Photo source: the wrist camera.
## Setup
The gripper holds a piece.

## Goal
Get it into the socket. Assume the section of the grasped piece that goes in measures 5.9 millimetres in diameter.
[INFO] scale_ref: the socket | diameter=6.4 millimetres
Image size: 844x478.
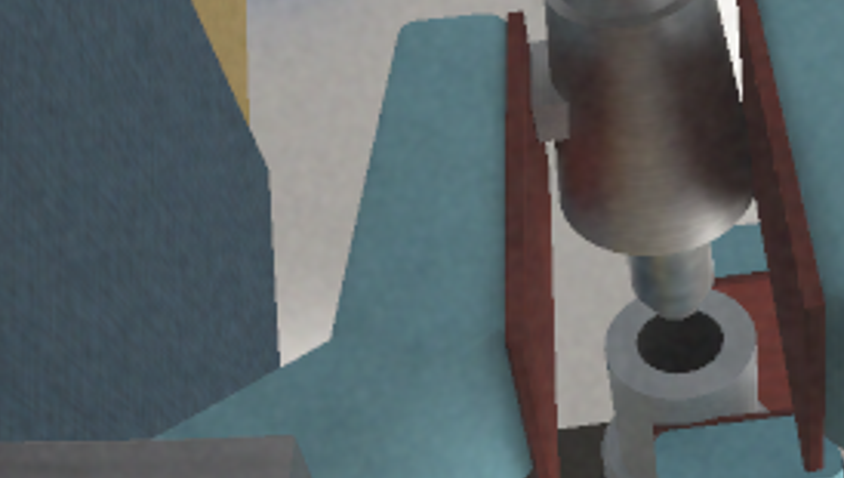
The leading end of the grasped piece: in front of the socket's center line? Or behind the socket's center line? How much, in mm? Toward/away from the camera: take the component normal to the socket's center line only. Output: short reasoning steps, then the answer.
Tip at [676, 302], socket at [680, 340]
Gap along the axis ≈ 7.8 mm
Pushed straight in, it lands at [682, 370]
Its miss has a component of 30.1 px toward the viewer
Scale that way ≈ 9.78 px/mm
Offset = 30.1 / 9.78 = 3.1 mm
So: 3.1 mm in front

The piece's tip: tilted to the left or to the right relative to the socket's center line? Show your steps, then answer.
Tip at [676, 302]
20 mm back along its center line: [644, 93]
If it were straight, that would be at [655, 89]
The difference has a component of 11.2 px to the left
At about 15.76 px/mm, that's 11.2 / 15.76 = 0.7 mm
Its tail end leans asin(0.7 / 20) = 2° that way, so its tip points to the right
So: Right

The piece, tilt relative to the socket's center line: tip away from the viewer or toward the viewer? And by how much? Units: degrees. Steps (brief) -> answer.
Tip at [676, 302]
20 mm back along its center line: [644, 93]
If it were straight, that would be at [655, 89]
The difference has a component of 2.8 px toward the viewer
At about 9.91 px/mm, that's 2.8 / 9.91 = 0.3 mm
Its tail end leans asin(0.3 / 20) = 1° that way, so its tip points away from the viewer
So: 1° away
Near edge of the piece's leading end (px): [677, 319]
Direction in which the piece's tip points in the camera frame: [0.16, 0.83, 0.53]
